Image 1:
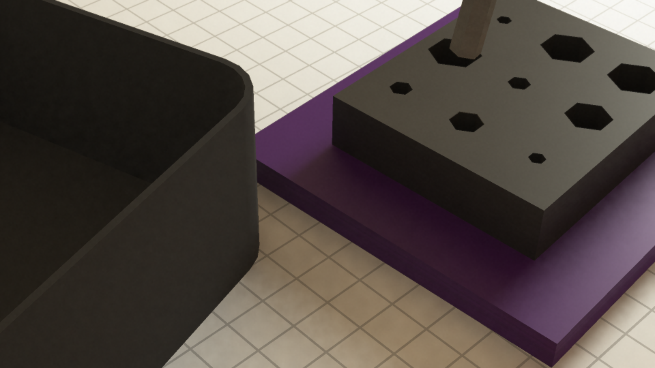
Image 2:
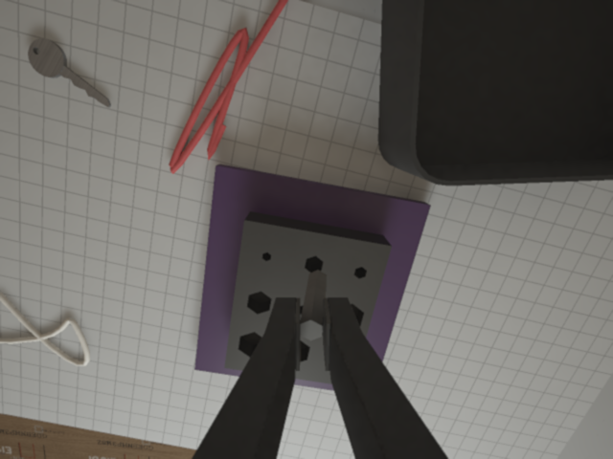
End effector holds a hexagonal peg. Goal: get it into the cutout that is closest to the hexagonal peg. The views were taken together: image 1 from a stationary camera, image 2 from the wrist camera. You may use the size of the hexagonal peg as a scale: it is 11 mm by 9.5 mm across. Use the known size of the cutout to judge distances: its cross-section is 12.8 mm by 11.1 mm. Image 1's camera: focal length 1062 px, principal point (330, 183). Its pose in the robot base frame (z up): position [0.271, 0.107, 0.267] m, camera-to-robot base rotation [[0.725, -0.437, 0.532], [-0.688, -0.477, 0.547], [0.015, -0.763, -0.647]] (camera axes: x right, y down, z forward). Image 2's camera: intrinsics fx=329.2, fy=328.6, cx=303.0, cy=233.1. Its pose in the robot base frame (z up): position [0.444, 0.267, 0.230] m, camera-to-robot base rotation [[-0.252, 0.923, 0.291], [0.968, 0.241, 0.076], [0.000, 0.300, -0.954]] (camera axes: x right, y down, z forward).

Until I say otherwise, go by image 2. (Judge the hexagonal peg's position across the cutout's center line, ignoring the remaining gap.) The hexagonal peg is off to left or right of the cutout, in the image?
Right

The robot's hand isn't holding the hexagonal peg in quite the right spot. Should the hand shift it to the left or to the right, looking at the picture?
It should shift it to the left.

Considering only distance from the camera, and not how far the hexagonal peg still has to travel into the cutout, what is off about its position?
It is too close to the camera

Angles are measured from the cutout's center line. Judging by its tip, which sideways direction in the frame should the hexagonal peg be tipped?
Left

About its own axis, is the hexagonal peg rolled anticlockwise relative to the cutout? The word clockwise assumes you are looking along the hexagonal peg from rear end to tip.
yes

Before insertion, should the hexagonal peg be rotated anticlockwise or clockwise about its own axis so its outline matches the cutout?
clockwise

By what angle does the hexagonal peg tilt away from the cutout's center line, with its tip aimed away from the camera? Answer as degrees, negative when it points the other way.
-5

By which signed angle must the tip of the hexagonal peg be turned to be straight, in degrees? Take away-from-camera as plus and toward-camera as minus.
+5°

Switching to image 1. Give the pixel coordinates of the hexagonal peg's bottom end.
(465, 50)

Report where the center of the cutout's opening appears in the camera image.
(466, 121)

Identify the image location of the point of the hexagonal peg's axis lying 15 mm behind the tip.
(476, 12)

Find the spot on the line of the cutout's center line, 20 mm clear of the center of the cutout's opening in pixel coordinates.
(471, 76)

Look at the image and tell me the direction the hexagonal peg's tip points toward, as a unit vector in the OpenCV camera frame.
[-0.16, 0.77, 0.62]

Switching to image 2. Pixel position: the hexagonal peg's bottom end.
(317, 278)

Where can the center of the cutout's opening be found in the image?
(313, 264)

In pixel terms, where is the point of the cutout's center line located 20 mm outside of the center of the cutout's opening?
(314, 278)

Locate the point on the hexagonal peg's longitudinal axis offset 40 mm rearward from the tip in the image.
(311, 327)

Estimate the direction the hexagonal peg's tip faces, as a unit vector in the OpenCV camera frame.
[0.11, -0.40, 0.91]

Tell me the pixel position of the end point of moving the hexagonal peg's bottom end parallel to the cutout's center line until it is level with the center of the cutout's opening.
(315, 256)

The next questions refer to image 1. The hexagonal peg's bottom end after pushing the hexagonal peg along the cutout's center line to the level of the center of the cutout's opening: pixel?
(456, 129)
